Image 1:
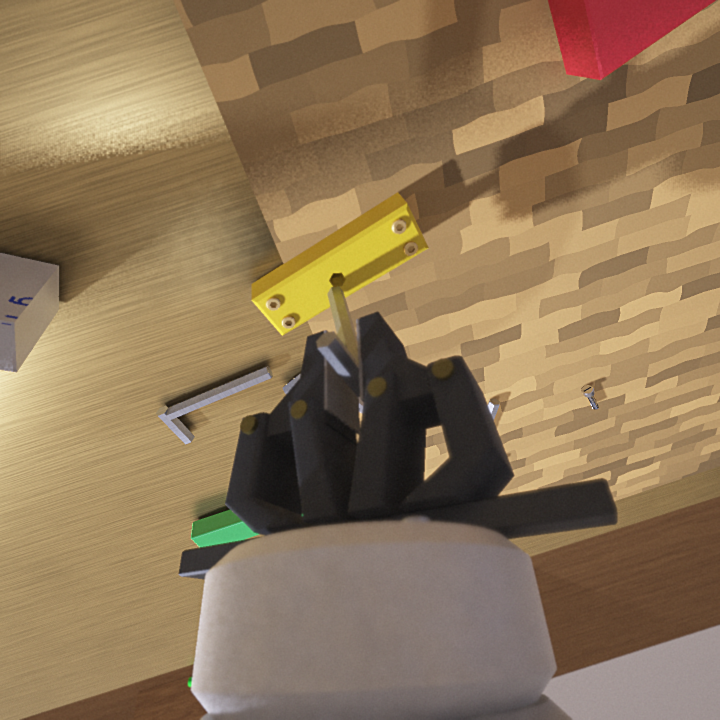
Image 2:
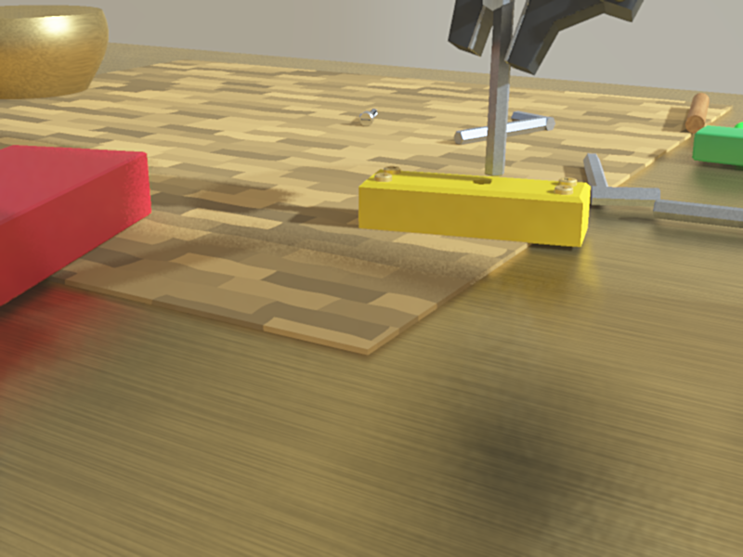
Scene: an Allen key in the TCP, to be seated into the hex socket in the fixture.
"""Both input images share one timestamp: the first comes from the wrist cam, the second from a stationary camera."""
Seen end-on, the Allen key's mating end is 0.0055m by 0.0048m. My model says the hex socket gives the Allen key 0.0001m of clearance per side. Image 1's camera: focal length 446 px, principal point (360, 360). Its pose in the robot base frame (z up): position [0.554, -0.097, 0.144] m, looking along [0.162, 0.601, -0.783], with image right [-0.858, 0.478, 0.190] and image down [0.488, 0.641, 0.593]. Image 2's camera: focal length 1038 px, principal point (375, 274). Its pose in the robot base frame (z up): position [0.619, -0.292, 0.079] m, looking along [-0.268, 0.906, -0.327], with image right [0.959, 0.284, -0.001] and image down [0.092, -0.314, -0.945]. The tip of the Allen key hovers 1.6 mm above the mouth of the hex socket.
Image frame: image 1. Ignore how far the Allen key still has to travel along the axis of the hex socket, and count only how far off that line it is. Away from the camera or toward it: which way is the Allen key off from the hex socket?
away
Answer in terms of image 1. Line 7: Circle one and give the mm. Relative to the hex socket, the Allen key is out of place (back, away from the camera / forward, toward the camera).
Back, away from the camera, 3.4 mm
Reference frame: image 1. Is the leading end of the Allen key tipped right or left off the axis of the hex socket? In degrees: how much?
1 degree right
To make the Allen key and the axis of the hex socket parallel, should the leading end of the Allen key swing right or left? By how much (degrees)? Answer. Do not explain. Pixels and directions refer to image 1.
1 degree left
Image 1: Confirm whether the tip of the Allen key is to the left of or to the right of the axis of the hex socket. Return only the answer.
Left
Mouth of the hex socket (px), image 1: (337, 279)
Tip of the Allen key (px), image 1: (335, 292)
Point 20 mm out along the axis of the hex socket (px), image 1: (347, 310)
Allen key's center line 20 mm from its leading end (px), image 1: (344, 325)
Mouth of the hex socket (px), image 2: (481, 182)
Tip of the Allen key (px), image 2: (494, 174)
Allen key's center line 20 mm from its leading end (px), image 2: (498, 98)
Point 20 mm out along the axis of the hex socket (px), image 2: (484, 106)
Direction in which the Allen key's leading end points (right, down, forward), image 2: [-0.02, 0.94, 0.33]
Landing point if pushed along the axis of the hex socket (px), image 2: (494, 180)
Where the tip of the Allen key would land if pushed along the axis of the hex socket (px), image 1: (334, 290)
